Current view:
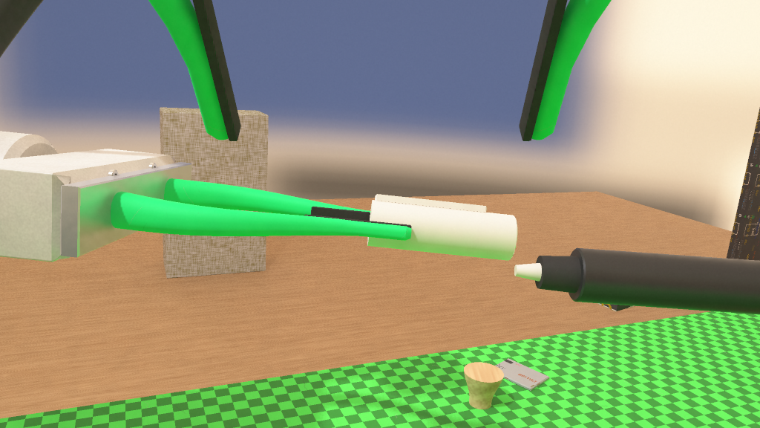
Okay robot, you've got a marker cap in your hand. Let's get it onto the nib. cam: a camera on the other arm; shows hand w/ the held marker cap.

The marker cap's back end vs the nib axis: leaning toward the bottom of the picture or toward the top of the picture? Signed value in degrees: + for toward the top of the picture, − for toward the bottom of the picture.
2

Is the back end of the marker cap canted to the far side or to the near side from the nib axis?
near side
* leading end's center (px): (510, 237)
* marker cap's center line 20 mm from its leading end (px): (460, 232)
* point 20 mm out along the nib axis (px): (463, 266)
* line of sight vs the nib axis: 77°
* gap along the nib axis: 1 mm
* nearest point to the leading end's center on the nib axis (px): (511, 270)
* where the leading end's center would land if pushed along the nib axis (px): (514, 238)
